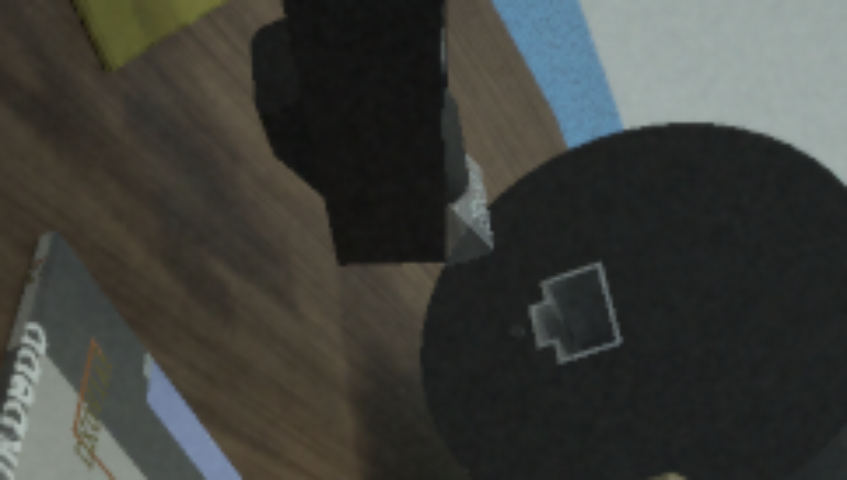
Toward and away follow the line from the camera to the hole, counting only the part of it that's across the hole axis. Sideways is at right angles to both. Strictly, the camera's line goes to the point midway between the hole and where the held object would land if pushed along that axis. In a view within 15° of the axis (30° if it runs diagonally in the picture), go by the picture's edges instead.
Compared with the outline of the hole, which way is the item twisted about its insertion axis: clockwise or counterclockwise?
It's twisted clockwise.
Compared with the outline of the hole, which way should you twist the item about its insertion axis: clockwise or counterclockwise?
Twist it counterclockwise.
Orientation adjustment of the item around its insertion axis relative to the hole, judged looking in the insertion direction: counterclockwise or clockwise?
counterclockwise
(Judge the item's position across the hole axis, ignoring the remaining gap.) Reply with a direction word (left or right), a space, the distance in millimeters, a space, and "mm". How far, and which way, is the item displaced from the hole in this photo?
left 6.9 mm
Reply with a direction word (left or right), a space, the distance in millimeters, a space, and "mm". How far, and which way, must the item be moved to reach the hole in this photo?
right 6.9 mm
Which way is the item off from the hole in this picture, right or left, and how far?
Left, 6.9 mm
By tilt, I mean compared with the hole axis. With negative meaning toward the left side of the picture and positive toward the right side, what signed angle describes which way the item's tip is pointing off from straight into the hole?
+7°
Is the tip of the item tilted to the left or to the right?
The tip is tilted to the right.
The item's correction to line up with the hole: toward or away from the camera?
Toward
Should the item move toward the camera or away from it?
toward
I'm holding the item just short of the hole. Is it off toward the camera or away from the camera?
It's off away from the camera.
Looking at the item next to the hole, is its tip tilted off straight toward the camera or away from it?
Its tip is tilted off away from the camera.
